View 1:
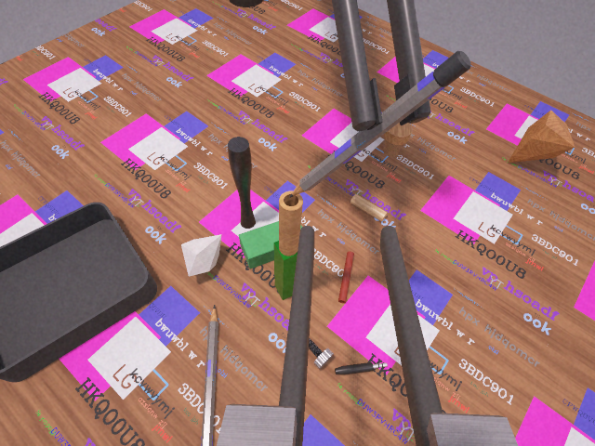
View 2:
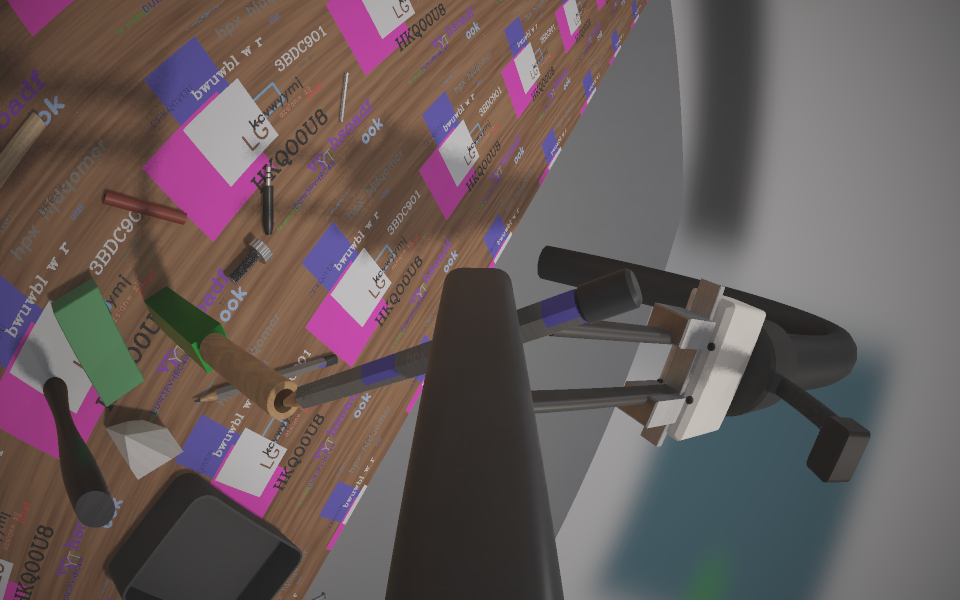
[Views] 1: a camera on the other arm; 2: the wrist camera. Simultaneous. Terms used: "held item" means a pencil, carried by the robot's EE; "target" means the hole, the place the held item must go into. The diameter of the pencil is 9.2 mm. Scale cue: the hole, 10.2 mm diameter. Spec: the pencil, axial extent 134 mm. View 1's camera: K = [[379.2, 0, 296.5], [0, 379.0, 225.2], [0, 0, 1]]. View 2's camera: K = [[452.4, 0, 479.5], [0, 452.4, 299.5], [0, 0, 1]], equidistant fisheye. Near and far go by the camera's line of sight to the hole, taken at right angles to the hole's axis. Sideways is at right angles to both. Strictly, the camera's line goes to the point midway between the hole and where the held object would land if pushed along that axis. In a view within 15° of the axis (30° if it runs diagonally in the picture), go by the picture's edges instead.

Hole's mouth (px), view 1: [291, 200]
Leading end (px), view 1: [290, 196]
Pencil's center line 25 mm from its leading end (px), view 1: [311, 179]
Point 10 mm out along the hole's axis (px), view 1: [291, 191]
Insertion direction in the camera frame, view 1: [-0.04, 0.53, 0.85]
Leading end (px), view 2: [279, 404]
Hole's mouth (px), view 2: [284, 400]
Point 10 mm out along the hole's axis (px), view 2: [299, 411]
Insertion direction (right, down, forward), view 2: [-0.83, -0.23, 0.51]
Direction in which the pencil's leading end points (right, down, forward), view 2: [-0.82, 0.32, 0.47]
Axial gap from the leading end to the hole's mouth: 0.4 mm
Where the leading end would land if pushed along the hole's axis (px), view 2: [279, 404]
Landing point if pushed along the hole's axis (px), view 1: [290, 197]
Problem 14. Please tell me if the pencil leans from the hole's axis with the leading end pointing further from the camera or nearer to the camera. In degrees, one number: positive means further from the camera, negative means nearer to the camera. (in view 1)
+4.0
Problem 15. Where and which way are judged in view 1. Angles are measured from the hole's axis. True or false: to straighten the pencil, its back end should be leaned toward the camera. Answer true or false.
false
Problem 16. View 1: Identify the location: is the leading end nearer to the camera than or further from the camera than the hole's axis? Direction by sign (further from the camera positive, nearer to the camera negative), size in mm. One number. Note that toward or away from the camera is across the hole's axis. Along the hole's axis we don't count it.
+2.6
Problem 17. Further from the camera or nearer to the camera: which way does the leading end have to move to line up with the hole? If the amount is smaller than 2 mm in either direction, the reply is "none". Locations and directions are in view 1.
Nearer
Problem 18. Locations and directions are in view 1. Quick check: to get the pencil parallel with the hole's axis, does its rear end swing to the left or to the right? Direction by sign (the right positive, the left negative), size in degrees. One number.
-31.6
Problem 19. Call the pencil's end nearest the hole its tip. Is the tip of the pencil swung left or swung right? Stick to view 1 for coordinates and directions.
It's swung left.
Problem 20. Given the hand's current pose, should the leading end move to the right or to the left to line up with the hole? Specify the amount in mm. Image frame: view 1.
Right, 0.8 mm
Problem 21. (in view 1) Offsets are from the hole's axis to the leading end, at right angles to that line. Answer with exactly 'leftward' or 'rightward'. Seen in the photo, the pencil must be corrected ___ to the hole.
rightward
